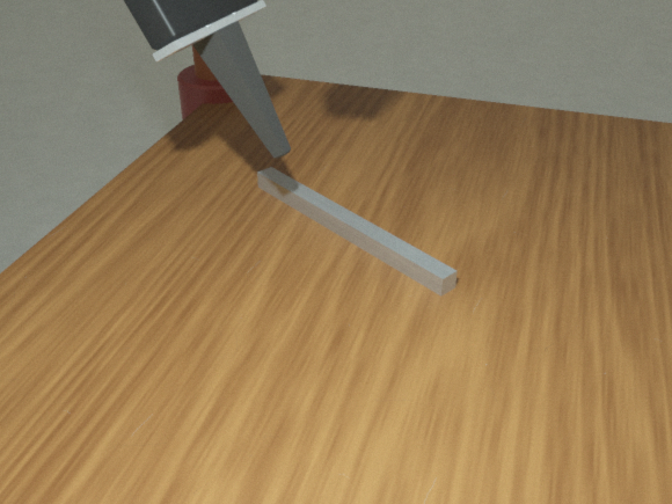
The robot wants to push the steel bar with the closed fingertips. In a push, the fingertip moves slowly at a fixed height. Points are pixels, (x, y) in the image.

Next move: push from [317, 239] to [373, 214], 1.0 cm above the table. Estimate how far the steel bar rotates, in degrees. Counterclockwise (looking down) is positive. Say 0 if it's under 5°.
19
